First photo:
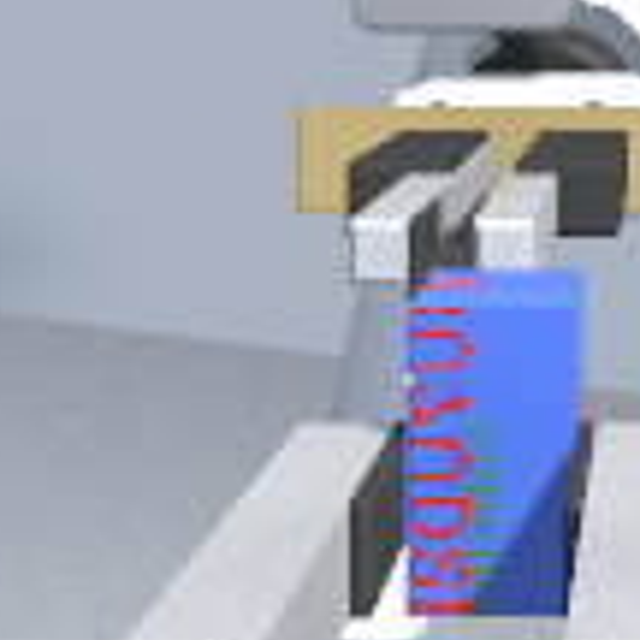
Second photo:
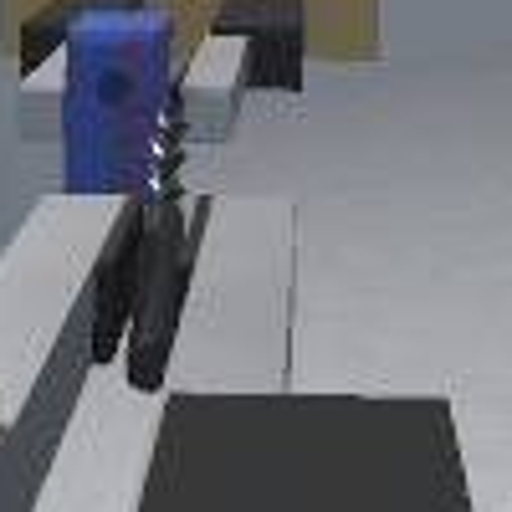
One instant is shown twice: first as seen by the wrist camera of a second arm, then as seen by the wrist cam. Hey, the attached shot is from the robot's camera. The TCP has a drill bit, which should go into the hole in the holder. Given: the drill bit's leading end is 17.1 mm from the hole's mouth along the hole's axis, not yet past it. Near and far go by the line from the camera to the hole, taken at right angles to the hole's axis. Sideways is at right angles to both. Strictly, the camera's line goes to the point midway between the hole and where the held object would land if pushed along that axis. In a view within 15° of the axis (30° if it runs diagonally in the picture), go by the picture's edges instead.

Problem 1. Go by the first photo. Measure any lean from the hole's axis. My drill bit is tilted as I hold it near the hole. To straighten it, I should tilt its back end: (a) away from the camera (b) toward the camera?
b
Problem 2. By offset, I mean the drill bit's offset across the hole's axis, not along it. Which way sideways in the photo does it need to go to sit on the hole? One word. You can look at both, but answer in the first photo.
right
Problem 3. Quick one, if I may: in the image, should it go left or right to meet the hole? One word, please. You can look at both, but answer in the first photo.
right
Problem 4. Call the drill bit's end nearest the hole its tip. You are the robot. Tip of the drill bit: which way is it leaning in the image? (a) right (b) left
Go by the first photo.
a
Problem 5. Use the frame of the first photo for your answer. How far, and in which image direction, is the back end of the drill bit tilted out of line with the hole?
1.8° to the left
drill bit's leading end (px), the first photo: (421, 302)
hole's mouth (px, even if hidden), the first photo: (509, 351)
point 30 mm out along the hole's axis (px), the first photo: (535, 288)
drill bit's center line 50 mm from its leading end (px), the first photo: (448, 255)
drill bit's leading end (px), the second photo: (175, 107)
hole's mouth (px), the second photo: (112, 88)
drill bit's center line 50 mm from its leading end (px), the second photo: (160, 262)
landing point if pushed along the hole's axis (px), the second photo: (188, 81)
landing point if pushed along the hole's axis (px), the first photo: (393, 340)
